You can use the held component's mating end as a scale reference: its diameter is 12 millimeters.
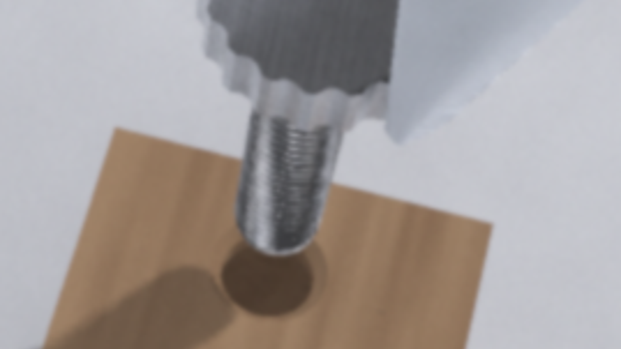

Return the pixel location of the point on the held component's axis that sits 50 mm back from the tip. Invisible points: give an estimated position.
[308, 71]
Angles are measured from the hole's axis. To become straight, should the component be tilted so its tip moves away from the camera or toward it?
It should be tilted so its tip moves toward the camera.
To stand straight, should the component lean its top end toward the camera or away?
away
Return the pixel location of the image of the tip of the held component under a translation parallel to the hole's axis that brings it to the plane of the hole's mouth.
[269, 270]
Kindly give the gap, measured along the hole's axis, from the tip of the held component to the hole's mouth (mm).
15 mm
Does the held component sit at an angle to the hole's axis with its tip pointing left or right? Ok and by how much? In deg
left, 1.6 degrees
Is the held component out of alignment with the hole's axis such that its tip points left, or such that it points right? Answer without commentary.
left
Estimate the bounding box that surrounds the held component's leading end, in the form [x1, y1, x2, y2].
[234, 176, 319, 256]
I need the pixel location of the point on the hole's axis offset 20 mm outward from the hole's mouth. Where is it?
[278, 193]
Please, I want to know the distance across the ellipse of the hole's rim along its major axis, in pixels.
94 px
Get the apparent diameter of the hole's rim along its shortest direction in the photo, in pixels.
80 px
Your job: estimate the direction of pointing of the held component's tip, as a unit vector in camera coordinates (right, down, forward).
[0.04, 0.48, 0.88]
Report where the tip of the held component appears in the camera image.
[276, 215]
